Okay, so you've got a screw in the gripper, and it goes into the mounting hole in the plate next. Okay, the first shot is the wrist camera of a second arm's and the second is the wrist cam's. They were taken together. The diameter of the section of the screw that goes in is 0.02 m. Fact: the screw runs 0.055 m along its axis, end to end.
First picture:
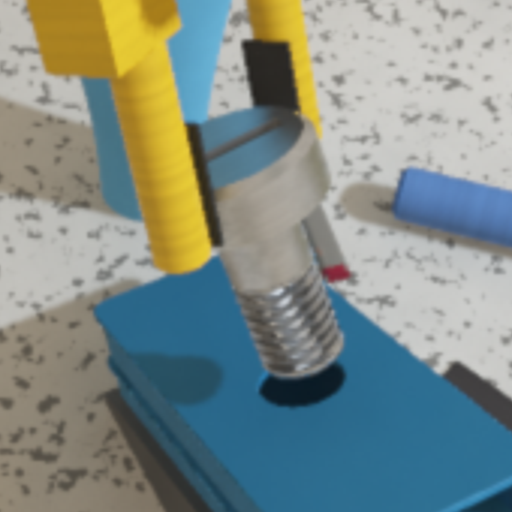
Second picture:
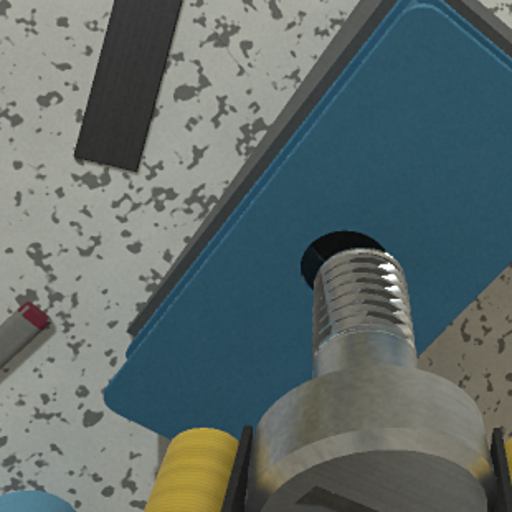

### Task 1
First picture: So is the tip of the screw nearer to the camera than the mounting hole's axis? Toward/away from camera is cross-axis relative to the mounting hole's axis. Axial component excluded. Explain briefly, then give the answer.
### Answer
The first picture: tip at (303, 353), mounting hole at (301, 380)
The second picture: tip at (360, 281), mounting hole at (346, 270)
Let g be the gap along the axis, d the offset away from the first picture's camera, and s the offset to the right in the first picture
s ≈ 1.7 mm
In the first picture it looks 6.0 mm out along the axis: 0.82 g + 0.57 d = 6.0
In the second picture it looks 3.3 mm across the axis (right is positive): -0.8 d - 0.6 s = 3.3
Solving: g = 11.1 mm, d = -5.4 mm
Final answer: yes
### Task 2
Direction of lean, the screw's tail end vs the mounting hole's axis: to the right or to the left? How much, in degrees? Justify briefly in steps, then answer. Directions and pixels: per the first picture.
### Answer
Tip at (303, 353)
50 mm back along its center line: (234, 168)
If it were straight, that would be at (267, 158)
The difference has a component of 34.7 px to the left
At about 4.74 px/mm, that's 34.7 / 4.74 = 7.3 mm
Its tail end leans asin(7.3 / 50) = 8° that way, so its tip points to the right
Final answer: left, 8°
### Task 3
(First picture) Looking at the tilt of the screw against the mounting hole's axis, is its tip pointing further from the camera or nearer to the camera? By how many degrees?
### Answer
further, 1°
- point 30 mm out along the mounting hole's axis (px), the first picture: (281, 272)
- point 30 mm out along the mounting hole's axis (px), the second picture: (336, 354)
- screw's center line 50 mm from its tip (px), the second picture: (373, 491)
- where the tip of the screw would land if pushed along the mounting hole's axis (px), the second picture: (362, 254)
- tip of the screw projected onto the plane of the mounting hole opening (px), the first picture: (311, 392)
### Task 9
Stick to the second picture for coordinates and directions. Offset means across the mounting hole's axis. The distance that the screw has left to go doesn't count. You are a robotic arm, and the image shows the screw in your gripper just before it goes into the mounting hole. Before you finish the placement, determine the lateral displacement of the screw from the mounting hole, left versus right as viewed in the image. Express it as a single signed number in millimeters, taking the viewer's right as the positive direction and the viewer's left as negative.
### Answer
+3.4 mm
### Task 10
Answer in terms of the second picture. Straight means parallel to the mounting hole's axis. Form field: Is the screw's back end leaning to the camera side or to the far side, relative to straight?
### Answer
The back end leans 6° to the far side.
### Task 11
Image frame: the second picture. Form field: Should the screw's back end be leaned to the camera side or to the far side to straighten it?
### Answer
The back end should be leaned 6° to the camera side.
